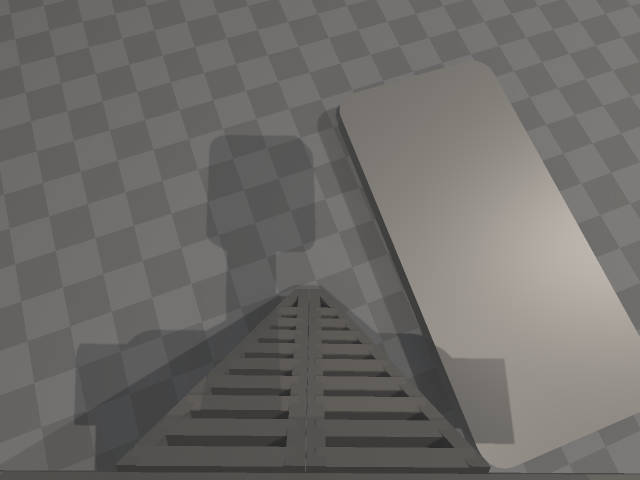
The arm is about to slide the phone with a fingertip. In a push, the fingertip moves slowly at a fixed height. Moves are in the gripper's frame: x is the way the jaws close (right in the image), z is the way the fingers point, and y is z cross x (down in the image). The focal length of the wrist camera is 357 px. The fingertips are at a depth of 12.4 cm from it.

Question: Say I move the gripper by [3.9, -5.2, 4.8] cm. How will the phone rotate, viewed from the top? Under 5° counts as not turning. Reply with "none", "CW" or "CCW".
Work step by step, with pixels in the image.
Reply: The push goes from [309, 296] to [409, 121].
In the image, it goes mostly up.
The center of mass is at [481, 236].
The push's line passes left of the center of mass.
Pushing up, left of the center of mass, turns it clockwise.
Answer: CW

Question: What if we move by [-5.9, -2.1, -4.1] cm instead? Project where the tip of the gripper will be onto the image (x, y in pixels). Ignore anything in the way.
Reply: [31, 327]

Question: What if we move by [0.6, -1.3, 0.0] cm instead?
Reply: [326, 265]

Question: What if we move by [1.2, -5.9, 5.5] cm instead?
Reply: [343, 97]
